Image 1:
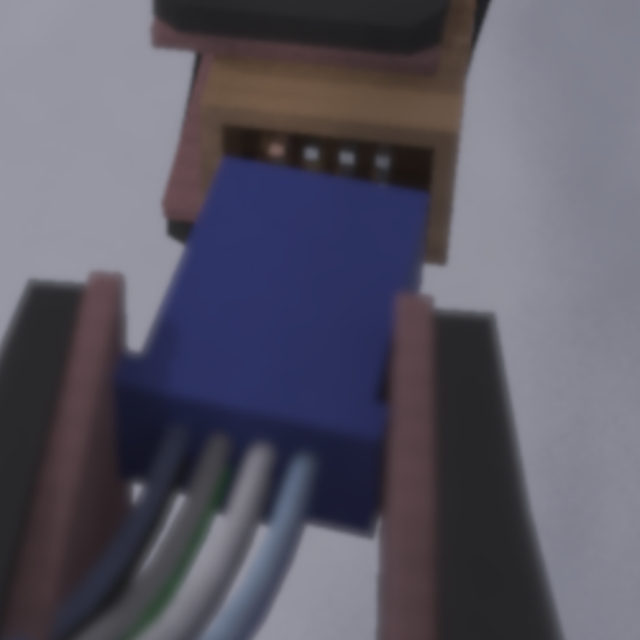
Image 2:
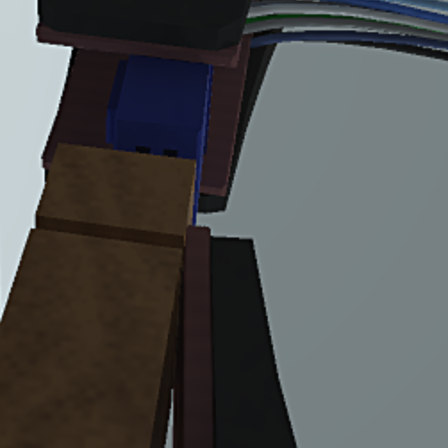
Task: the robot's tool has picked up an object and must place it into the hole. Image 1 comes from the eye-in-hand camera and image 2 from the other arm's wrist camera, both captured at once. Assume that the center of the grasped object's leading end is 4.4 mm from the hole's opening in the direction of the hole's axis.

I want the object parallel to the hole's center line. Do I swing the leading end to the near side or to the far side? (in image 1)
far side
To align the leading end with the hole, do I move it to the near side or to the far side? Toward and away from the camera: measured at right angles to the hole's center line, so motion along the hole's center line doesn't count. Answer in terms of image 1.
far side
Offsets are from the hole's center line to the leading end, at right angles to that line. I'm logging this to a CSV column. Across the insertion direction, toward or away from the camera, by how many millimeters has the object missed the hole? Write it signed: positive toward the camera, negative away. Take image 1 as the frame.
2
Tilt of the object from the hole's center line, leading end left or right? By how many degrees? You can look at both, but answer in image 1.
right, 5°
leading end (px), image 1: (324, 216)
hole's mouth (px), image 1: (325, 186)
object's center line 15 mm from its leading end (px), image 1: (252, 429)
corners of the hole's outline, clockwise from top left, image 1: (221, 123), (435, 147), (426, 247), (222, 222)
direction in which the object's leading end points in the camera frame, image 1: [0.30, -0.57, 0.77]
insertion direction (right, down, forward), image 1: [0.21, -0.55, 0.81]
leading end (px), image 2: (154, 187)
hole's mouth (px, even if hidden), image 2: (124, 228)
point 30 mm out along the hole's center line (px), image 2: (172, 15)
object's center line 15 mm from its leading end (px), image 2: (170, 89)
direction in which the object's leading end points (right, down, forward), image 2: [-0.19, 0.43, -0.88]
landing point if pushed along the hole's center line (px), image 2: (146, 226)
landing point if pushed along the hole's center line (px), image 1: (334, 165)
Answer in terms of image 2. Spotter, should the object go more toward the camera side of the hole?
No
